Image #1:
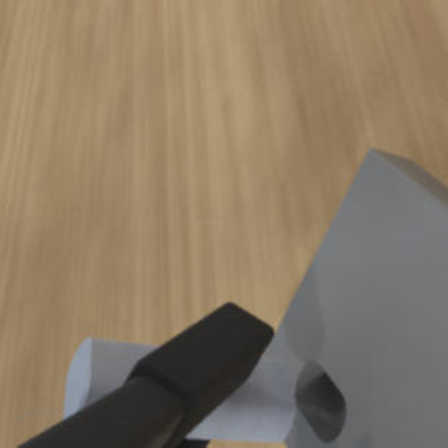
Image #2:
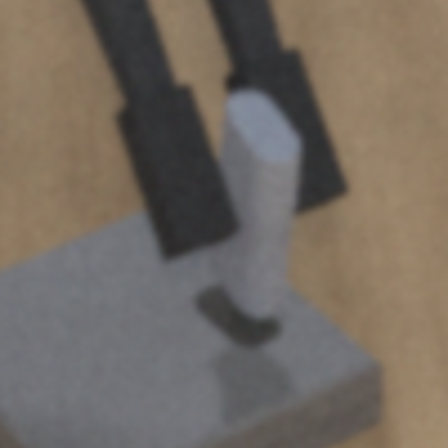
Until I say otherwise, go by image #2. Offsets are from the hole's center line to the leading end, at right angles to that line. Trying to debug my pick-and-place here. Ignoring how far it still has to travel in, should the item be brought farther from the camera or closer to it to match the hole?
Farther

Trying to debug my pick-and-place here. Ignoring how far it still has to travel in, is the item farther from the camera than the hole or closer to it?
Closer

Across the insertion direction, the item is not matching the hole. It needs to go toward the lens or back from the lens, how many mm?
Back from the lens, 0.8 mm.

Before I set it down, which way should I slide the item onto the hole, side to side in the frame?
Left

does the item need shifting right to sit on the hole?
no

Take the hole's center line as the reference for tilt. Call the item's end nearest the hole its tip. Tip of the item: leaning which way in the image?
Left

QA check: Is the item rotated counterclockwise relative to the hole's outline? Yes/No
No

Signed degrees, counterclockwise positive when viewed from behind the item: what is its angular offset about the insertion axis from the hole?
-6

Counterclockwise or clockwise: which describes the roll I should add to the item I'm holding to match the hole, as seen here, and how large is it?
Counterclockwise, 6°.

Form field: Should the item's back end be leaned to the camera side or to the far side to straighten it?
The back end should be leaned 8° to the far side.

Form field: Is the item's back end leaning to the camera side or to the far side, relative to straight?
The back end leans 8° to the camera side.
